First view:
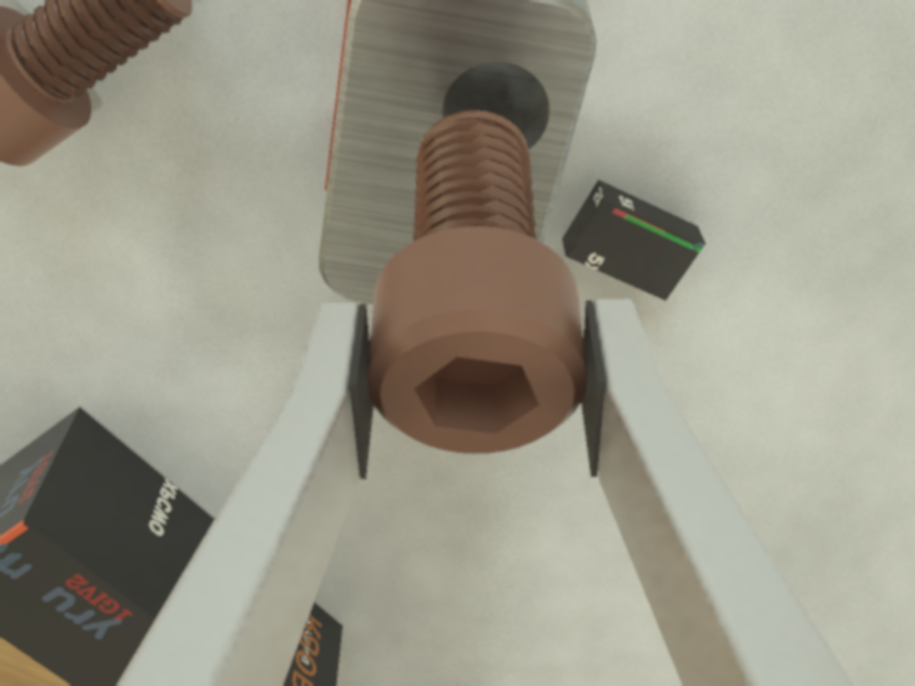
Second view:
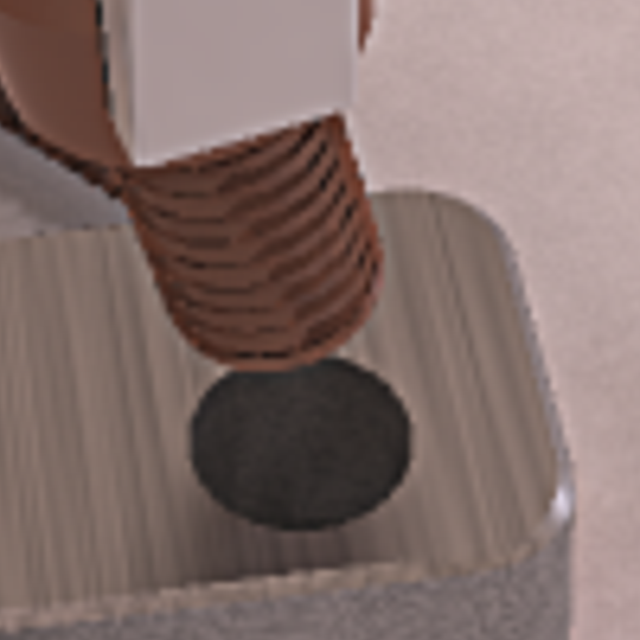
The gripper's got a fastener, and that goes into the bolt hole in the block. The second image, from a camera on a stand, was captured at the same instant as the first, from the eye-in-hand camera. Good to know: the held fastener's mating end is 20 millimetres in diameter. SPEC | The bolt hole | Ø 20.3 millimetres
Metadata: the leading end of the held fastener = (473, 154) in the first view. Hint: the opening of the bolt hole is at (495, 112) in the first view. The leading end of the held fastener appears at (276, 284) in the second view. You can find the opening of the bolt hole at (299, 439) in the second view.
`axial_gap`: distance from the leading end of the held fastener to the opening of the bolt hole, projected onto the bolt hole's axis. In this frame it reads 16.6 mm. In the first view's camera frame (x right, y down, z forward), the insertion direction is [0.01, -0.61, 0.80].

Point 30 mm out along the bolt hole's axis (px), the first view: (500, 192)
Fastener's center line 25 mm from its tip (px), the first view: (474, 252)
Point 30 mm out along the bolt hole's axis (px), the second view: (286, 218)
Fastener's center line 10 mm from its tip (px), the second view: (252, 215)
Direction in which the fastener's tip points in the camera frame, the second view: [0.30, 0.66, 0.68]
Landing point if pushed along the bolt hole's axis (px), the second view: (283, 403)
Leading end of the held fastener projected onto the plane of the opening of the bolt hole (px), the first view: (472, 112)
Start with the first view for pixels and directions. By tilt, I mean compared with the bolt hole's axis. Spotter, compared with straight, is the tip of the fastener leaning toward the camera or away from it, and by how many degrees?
Toward the camera, 10°
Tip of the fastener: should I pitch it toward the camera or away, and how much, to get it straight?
Away, 10°
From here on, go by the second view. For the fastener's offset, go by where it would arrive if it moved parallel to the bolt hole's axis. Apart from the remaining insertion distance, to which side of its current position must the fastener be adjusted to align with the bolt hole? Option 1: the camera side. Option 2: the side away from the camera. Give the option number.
1
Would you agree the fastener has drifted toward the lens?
No
